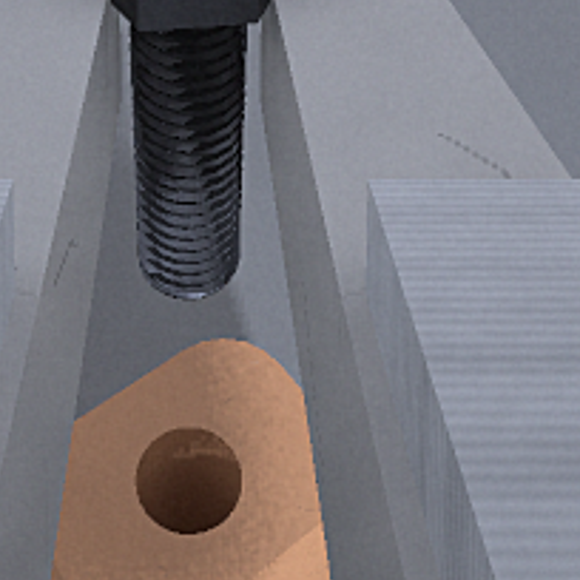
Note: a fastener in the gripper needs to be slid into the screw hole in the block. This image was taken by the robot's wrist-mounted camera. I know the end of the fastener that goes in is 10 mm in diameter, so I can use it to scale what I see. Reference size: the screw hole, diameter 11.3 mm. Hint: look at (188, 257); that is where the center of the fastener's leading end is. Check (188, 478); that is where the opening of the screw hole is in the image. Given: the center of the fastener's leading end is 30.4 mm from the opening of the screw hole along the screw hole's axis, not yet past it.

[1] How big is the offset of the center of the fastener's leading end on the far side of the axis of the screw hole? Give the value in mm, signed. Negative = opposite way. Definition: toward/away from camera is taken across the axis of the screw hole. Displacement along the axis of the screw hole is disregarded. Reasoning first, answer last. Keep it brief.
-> Tip at (188, 257), screw hole at (188, 478)
Gap along the axis ≈ 30.4 mm
Pushed straight in, it lands at (188, 440)
Its miss has a component of 38.6 px farther from the camera
Scale that way ≈ 9.23 px/mm
Offset = 38.6 / 9.23 = 4.2 mm
=> +4.2
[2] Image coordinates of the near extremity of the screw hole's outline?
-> (188, 534)
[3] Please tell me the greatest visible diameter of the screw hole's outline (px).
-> 107 px
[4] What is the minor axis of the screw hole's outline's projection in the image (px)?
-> 106 px
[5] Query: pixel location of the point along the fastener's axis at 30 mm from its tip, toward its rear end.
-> (188, 20)
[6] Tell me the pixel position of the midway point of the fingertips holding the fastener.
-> (190, 20)
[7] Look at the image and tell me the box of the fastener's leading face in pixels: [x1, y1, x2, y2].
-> [138, 216, 238, 301]
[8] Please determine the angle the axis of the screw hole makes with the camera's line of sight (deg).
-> 29°
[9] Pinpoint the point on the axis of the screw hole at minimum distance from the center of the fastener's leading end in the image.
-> (188, 295)
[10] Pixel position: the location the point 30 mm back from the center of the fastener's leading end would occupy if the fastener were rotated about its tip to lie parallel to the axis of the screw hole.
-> (188, 20)
